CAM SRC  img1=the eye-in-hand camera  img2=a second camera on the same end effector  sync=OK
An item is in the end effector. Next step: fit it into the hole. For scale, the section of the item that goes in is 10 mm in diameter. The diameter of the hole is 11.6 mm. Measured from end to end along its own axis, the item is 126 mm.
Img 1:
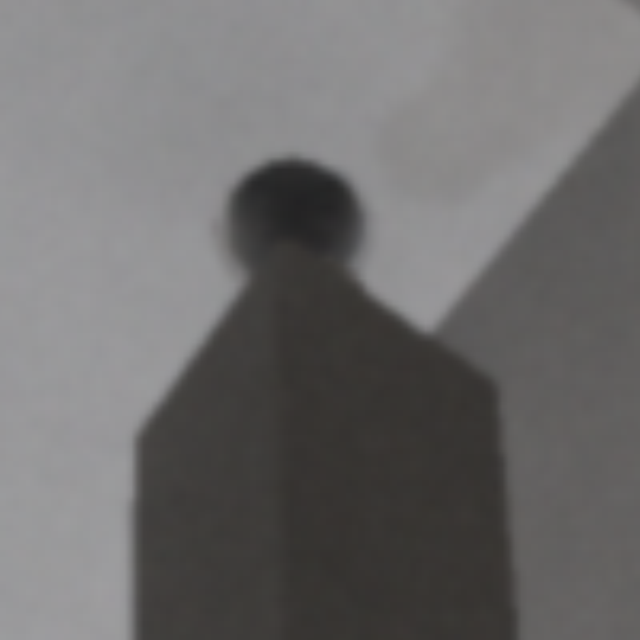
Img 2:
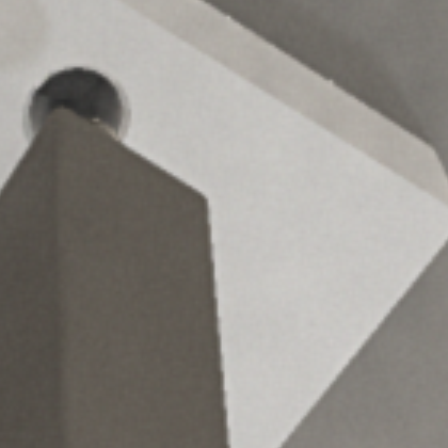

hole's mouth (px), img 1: (293, 231)
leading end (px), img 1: (311, 311)
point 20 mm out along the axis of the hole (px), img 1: (290, 371)
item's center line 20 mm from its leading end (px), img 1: (316, 440)
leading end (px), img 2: (83, 155)
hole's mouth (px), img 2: (76, 117)
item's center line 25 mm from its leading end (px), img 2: (87, 264)
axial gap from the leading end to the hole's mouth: 12.4 mm
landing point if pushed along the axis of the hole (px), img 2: (72, 105)
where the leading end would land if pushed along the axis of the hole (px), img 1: (313, 226)
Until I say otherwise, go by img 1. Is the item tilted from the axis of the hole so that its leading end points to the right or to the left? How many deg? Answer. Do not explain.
1.3° left
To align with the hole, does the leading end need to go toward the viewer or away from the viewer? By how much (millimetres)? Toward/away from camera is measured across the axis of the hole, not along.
0.4 mm away
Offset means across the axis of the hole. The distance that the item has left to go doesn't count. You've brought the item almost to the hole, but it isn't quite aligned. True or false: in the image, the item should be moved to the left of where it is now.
True
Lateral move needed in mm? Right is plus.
-1.6 mm
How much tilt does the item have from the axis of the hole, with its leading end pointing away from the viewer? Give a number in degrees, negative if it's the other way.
5.2
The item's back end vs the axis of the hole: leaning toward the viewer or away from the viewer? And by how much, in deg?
5.2° toward
